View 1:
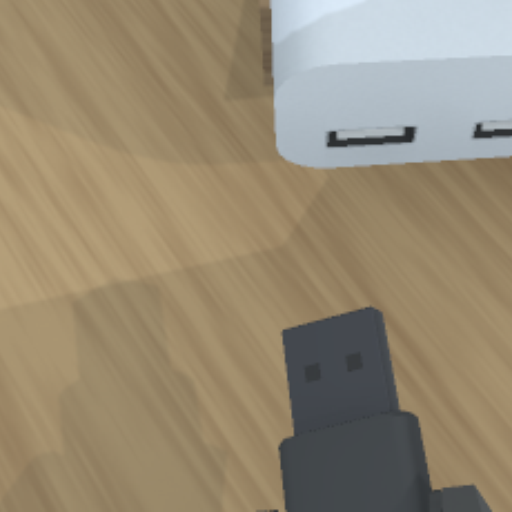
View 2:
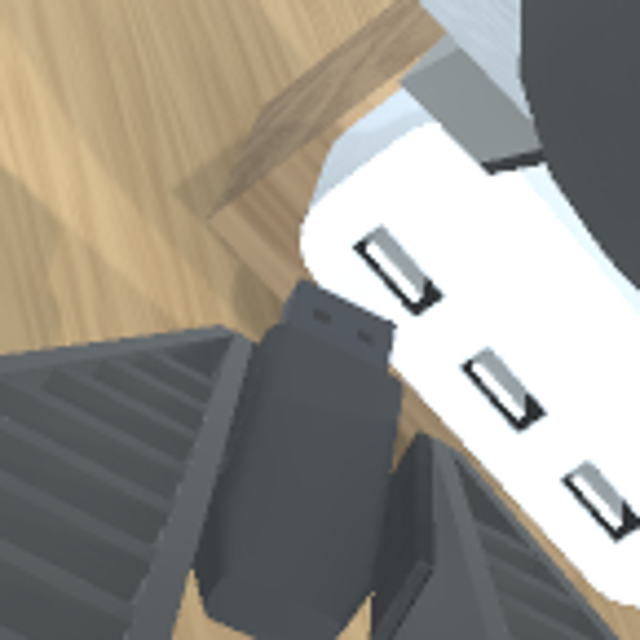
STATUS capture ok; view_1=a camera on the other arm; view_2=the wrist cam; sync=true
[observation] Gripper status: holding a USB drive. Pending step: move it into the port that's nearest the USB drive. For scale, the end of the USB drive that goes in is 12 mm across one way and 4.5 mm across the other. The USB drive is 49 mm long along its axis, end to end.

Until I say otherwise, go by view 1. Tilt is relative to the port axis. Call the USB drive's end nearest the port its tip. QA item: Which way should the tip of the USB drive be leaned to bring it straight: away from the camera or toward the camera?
The tip should be leaned 5° away from the camera.
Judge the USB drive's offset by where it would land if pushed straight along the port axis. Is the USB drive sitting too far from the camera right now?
No
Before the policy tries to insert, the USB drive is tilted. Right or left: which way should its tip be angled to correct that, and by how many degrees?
Right, 5 degrees
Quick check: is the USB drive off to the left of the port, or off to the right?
It's off to the left.
